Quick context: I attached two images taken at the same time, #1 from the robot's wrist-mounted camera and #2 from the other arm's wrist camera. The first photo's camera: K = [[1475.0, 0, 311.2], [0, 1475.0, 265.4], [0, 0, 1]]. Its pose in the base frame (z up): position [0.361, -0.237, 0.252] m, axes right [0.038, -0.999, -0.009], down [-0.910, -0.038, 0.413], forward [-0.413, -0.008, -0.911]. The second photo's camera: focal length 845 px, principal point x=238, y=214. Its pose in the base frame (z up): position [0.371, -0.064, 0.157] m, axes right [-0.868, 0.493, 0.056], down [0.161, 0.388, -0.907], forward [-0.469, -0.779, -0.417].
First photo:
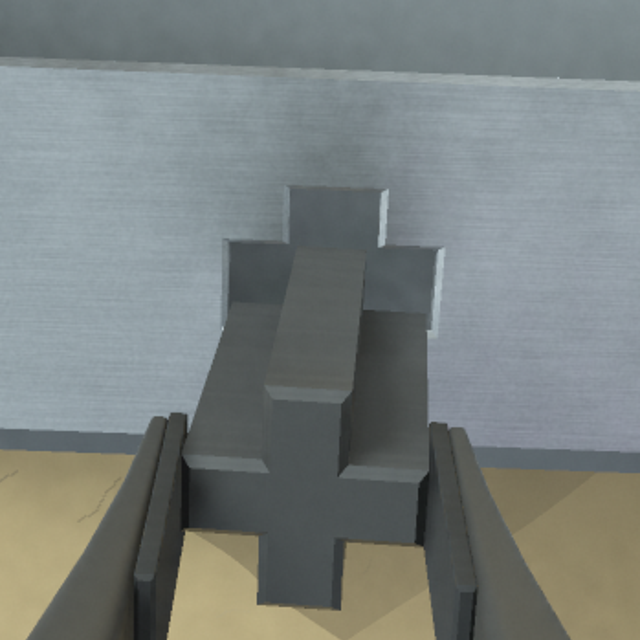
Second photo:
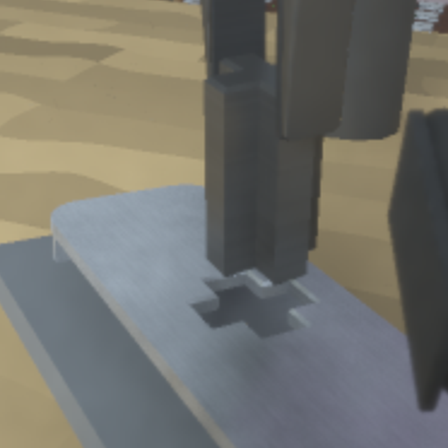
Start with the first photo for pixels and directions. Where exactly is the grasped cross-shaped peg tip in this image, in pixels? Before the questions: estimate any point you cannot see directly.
x=328, y=336
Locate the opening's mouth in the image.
x=331, y=289
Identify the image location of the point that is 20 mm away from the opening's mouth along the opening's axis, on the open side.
x=331, y=345
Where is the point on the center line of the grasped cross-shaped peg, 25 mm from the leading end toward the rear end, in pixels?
x=318, y=402
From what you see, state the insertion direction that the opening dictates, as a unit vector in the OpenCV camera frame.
[0.01, -0.41, 0.91]
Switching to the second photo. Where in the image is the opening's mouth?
x=253, y=301
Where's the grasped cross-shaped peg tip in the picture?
x=261, y=256
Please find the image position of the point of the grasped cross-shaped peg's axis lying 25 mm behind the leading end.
x=263, y=178
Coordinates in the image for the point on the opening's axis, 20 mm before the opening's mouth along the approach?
x=258, y=239
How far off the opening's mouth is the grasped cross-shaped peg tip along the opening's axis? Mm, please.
14.4 mm
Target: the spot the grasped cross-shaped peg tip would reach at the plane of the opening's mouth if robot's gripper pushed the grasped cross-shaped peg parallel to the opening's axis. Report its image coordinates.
x=258, y=300
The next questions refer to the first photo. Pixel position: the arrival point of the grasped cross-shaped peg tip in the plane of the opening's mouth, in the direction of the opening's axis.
x=327, y=296
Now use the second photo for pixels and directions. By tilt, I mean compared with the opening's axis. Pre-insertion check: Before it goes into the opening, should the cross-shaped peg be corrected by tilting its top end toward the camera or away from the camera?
Its top end should be tilted 5.8° away from the camera.
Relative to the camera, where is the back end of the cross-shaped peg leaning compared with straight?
Toward the camera
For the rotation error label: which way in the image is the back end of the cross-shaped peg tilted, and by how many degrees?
Left, 2.5°
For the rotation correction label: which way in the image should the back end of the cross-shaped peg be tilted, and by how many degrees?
Right, 2.5°
